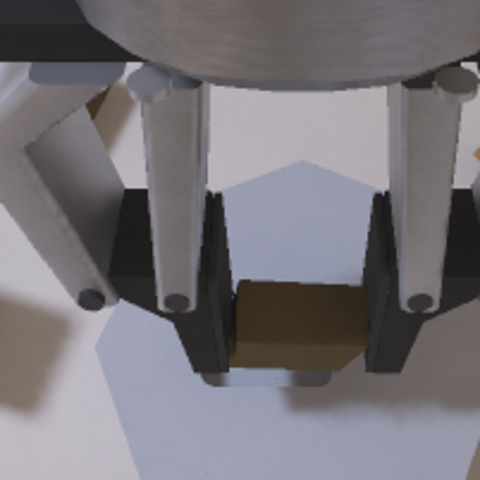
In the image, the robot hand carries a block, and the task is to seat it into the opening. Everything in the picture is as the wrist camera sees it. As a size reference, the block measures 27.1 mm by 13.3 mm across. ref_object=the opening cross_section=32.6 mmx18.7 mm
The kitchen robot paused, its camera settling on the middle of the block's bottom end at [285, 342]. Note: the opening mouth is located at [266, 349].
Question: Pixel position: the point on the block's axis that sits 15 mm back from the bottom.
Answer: [295, 326]
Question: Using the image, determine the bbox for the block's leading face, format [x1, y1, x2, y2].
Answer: [227, 313, 341, 371]
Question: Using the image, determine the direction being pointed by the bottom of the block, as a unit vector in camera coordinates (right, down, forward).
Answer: [-0.15, 0.24, 0.96]
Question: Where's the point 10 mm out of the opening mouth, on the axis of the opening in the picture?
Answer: [265, 339]
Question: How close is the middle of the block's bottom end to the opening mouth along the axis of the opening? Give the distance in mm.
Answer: Hard to tell when looking along the axis: probably 0 to 16 mm. A look from the side would settle it.
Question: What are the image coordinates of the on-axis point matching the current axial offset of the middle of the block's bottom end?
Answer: [265, 342]
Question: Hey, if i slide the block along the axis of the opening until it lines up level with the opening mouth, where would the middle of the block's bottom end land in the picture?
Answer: [285, 349]
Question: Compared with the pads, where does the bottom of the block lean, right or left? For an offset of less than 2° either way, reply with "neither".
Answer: Left
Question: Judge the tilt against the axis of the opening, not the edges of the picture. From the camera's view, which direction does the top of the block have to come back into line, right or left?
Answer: Left
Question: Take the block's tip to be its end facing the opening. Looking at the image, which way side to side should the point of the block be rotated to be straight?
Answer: Right
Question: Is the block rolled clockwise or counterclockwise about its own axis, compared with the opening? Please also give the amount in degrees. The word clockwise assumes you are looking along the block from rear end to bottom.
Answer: 0°
